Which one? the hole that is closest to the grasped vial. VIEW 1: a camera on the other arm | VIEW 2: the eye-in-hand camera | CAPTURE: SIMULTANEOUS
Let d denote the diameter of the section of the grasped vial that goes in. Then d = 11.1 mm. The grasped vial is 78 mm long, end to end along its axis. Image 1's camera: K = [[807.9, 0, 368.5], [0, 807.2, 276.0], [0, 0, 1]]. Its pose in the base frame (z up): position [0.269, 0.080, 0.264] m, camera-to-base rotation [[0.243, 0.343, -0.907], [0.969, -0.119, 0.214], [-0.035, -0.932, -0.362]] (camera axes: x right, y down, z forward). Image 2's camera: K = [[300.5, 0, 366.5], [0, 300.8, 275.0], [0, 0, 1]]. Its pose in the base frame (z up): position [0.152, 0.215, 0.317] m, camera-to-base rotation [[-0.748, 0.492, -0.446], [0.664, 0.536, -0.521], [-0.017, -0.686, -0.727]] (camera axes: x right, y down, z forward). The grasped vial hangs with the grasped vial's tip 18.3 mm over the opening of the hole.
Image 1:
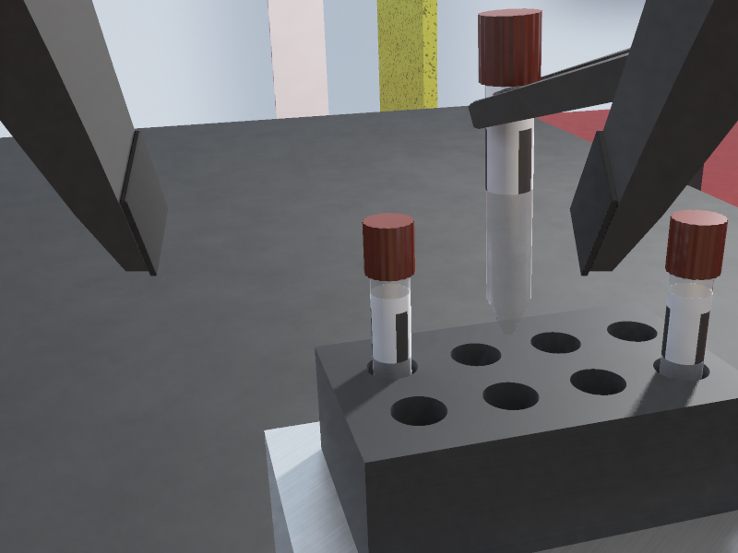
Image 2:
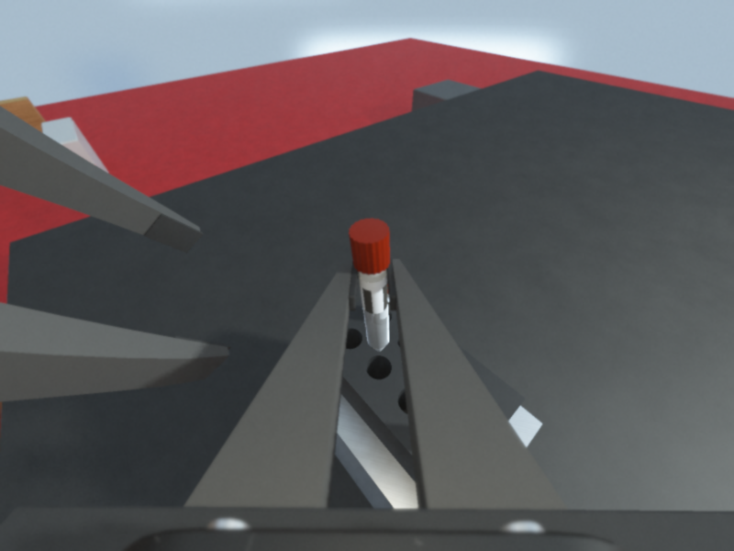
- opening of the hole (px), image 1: (510, 395)
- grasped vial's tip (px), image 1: (508, 332)
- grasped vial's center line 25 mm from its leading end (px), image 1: (509, 241)
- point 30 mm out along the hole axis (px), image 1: (514, 290)
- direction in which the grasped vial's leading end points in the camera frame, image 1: [0.07, 0.91, 0.40]
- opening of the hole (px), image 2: (378, 367)
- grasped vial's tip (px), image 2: (378, 349)
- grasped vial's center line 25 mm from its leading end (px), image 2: (376, 321)
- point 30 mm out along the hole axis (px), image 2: (379, 339)
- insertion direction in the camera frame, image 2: [0.02, 0.69, 0.73]
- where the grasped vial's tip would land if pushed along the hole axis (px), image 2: (378, 365)
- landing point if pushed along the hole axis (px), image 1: (506, 395)
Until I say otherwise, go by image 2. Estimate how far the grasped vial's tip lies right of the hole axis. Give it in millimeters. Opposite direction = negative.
-0.1
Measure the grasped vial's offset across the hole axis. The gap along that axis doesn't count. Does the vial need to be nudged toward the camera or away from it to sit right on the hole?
Toward it
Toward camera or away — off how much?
1.1 mm away from the camera.
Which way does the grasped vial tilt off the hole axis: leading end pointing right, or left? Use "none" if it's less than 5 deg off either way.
none
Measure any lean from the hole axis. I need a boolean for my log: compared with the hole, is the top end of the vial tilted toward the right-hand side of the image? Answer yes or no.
no
